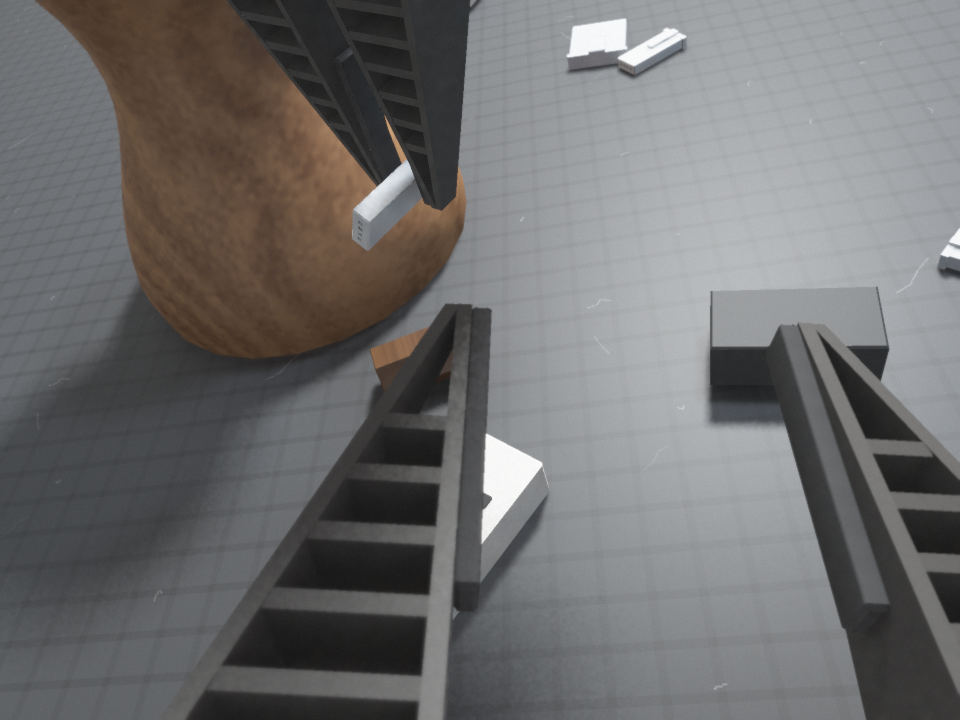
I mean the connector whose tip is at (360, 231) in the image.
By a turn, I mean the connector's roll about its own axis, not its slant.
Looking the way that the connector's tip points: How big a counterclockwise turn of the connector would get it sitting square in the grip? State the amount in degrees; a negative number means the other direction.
-30
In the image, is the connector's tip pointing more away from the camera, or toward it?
toward
